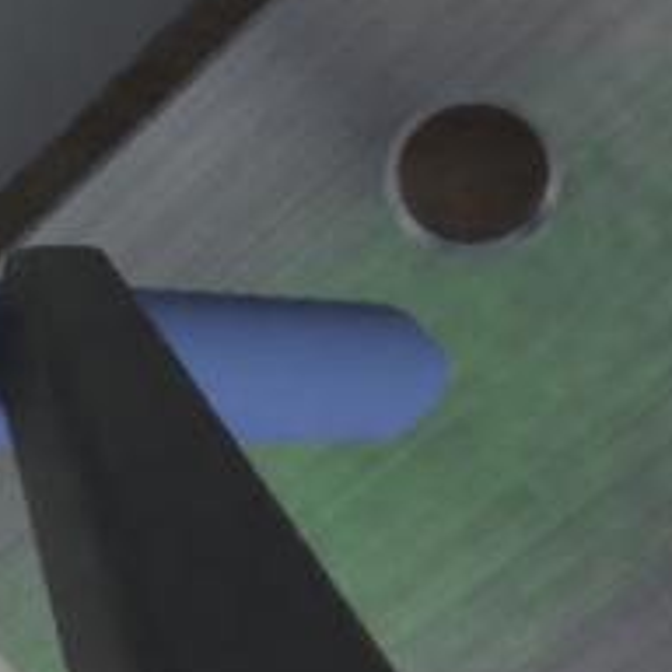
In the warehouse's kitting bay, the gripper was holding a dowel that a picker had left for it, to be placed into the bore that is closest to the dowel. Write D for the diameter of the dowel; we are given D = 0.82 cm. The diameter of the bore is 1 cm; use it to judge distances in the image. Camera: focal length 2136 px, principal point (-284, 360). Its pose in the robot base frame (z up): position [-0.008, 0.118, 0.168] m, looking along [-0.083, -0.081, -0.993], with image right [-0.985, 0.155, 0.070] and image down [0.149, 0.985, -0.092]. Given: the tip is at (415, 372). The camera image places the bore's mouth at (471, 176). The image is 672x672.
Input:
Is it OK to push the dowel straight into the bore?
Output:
Not yet. Swing the dowel's back end 30° right and 13° down in the image, pivoting on its tip. Move the dowel 2.1 mm right and 6.9 mm up in the image. Then guide it straight in.
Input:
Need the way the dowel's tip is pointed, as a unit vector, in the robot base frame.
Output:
[-0.79, 0.08, -0.61]
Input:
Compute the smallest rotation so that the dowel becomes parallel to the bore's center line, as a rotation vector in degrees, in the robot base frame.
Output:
[-16, -23, 17]
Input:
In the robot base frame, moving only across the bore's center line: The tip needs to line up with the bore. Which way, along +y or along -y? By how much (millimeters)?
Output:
5.6 mm -y
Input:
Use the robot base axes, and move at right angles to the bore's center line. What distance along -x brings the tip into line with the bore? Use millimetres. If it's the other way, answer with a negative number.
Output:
2.6
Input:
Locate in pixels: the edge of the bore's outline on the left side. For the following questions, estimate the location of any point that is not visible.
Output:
(395, 170)
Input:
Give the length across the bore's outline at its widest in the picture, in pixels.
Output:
154
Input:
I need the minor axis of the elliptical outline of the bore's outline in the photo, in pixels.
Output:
141
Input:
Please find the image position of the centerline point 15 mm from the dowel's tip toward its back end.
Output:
(275, 368)
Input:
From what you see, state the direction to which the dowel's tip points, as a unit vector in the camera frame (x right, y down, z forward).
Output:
[0.74, 0.02, 0.67]
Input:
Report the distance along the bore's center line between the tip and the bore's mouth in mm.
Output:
Can't tell exactly from nearly end-on: roughly 10 to 26 mm. A look from the side would help.
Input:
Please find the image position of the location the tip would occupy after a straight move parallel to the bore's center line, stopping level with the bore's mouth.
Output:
(429, 269)
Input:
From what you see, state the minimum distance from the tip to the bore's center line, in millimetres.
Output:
7.2
